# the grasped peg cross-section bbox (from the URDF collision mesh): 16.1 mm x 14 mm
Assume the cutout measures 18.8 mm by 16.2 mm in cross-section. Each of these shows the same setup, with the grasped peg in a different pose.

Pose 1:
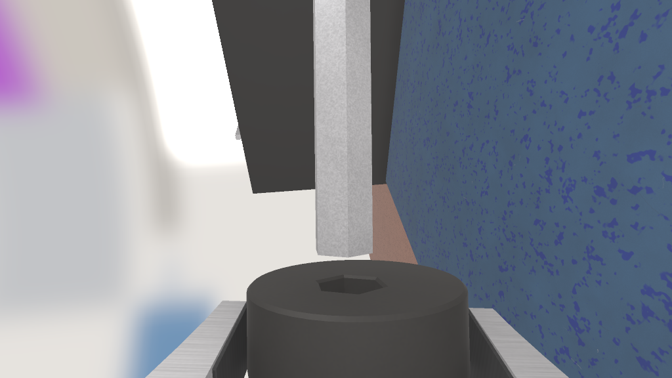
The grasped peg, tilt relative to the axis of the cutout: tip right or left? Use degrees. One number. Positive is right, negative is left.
0
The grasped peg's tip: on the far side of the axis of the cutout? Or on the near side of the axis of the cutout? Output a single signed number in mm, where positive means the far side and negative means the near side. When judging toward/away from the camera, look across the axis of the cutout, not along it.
-1.6
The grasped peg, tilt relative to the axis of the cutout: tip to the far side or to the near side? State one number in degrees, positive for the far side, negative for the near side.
+2
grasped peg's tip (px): (343, 251)
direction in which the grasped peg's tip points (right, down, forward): [0.01, 1.00, 0.01]
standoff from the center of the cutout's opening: 8.9 mm

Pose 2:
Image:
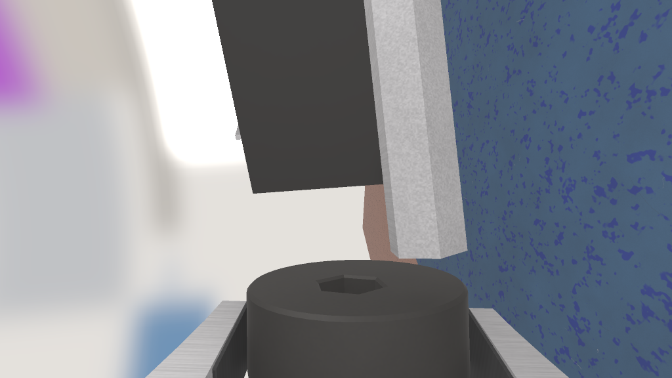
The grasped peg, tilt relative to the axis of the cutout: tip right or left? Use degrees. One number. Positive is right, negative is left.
+5
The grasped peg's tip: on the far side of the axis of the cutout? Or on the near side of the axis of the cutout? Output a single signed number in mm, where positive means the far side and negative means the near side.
-15.9
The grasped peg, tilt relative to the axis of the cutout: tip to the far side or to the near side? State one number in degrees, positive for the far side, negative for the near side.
+2
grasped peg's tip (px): (427, 250)
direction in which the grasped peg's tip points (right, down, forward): [0.11, 0.99, 0.00]
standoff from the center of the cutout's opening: 11.3 mm

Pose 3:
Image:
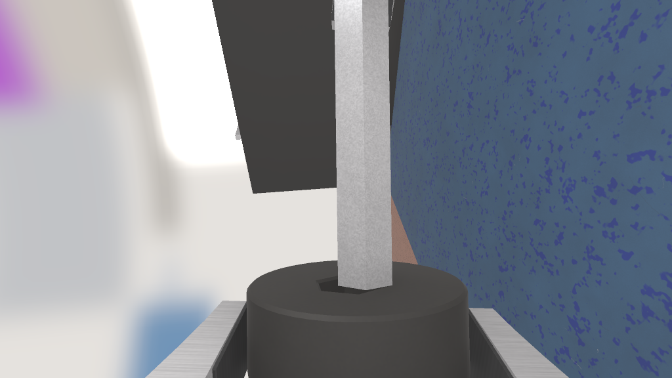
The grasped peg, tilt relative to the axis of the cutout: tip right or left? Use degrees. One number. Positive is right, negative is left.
0
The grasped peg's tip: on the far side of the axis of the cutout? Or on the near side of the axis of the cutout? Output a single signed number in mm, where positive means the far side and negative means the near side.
+1.0
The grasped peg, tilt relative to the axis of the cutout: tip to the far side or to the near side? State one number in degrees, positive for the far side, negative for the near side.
+1
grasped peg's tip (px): (364, 281)
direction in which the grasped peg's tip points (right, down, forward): [0.01, 1.00, -0.01]
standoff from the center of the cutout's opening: 0.3 mm
